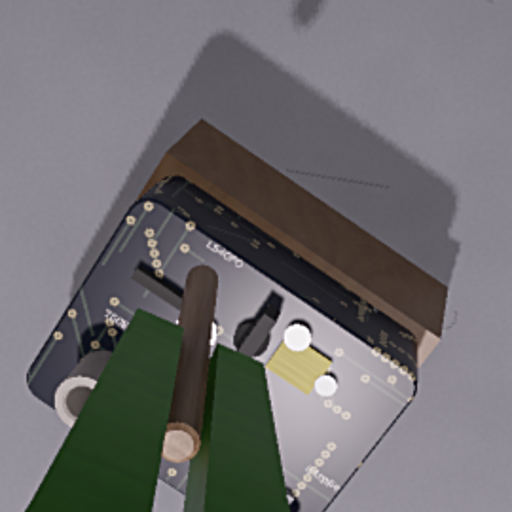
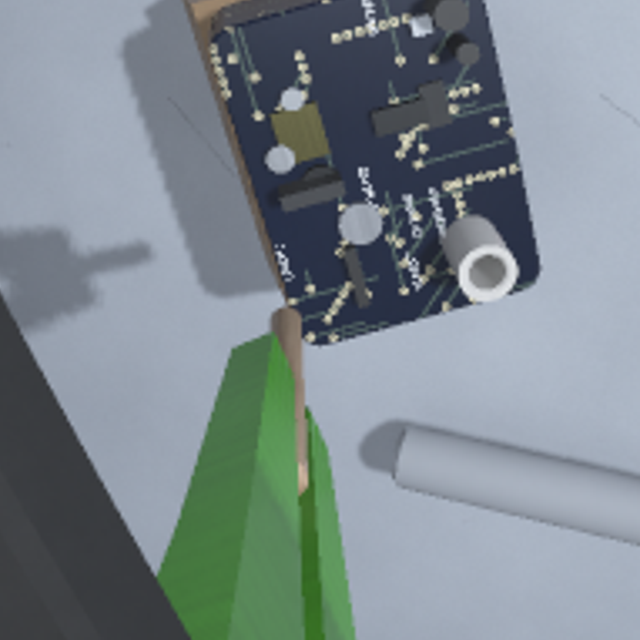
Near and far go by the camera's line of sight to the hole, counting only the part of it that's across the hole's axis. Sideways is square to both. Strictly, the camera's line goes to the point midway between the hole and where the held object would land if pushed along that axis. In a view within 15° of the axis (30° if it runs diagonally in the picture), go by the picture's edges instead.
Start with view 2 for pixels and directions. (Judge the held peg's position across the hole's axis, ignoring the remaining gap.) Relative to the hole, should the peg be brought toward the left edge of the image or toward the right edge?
It should be brought toward the right edge.
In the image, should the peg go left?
No
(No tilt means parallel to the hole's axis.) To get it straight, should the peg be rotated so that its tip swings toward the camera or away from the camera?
Toward the camera
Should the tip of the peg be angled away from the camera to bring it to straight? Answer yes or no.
no
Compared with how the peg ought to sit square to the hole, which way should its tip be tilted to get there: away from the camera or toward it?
Toward it
